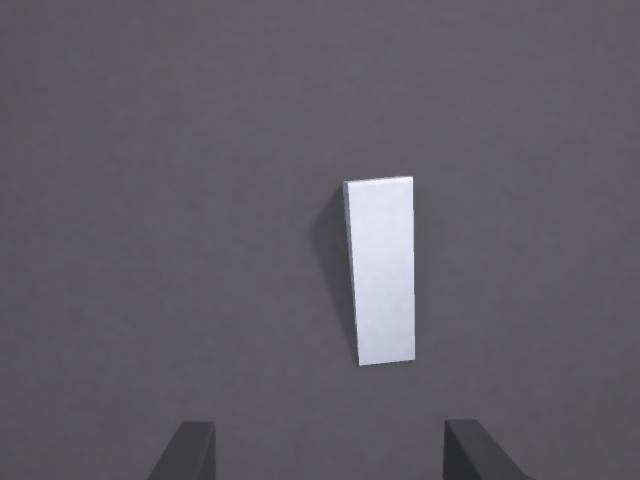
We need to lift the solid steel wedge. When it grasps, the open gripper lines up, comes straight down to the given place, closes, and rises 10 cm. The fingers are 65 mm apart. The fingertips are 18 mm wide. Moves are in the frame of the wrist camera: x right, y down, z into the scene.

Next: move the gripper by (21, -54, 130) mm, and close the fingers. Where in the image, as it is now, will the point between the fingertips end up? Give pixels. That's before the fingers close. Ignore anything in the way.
(367, 251)

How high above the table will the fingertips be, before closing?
16 mm

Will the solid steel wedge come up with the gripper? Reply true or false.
true

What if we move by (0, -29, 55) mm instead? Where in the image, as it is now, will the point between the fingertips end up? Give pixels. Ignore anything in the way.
(327, 321)

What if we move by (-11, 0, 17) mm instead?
(294, 430)

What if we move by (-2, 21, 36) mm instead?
(321, 474)

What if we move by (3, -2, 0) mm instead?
(342, 442)

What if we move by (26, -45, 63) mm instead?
(394, 279)

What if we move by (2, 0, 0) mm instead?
(336, 450)

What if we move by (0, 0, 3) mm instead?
(330, 447)
